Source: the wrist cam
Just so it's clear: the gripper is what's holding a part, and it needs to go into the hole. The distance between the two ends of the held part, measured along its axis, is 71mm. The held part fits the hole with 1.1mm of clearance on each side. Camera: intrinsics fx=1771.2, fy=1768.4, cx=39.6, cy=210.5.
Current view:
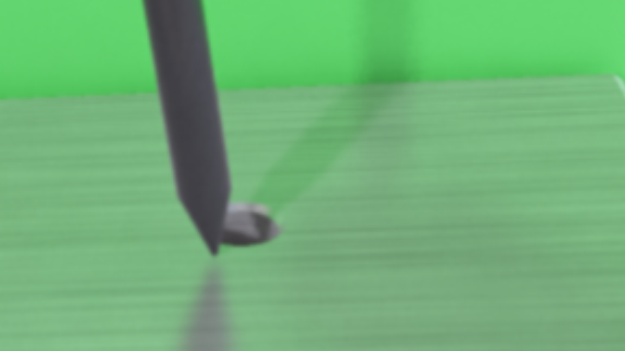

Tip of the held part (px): (214, 253)
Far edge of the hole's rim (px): (240, 205)
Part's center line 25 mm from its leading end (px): (180, 50)
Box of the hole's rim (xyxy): [203, 205, 278, 243]
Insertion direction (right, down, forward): [0.06, 0.86, 0.50]
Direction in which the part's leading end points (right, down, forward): [0.19, 0.77, 0.61]
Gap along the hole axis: 0.7 mm
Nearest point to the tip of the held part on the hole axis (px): (240, 218)
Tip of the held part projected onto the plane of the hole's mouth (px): (214, 259)
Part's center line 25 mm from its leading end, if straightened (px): (210, 27)
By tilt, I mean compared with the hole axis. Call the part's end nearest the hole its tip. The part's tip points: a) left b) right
b
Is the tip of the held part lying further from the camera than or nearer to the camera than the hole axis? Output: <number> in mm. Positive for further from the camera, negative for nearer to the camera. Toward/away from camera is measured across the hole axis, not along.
-7.0
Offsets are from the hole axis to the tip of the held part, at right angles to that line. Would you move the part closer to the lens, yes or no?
No
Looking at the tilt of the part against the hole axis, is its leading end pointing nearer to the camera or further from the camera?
Further
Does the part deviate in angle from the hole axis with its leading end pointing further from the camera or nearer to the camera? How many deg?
Further, 9.0°
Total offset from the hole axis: 7.5 mm
